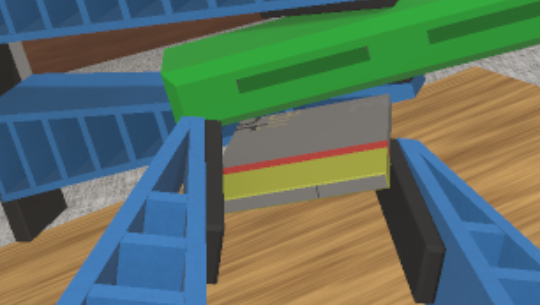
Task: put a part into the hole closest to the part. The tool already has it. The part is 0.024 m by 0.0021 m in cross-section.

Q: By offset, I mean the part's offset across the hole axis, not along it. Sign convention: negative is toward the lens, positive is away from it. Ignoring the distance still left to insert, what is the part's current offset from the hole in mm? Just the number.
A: -1.9
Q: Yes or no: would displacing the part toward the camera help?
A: No
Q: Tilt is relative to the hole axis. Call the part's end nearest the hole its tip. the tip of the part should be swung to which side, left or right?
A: left
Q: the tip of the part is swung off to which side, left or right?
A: right
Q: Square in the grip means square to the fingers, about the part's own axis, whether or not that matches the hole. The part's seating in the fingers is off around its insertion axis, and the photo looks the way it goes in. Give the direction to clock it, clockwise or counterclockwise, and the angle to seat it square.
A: clockwise, 21°
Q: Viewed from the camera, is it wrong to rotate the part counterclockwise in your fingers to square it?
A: Yes
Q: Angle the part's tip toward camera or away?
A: toward
